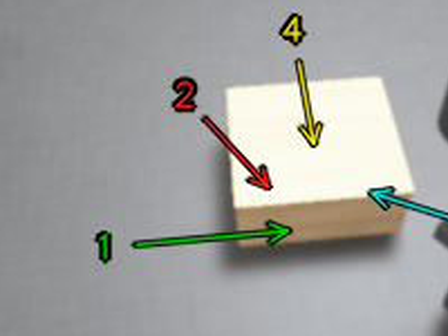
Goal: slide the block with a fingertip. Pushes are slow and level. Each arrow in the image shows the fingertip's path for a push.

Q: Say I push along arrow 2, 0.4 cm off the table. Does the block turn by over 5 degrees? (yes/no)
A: yes
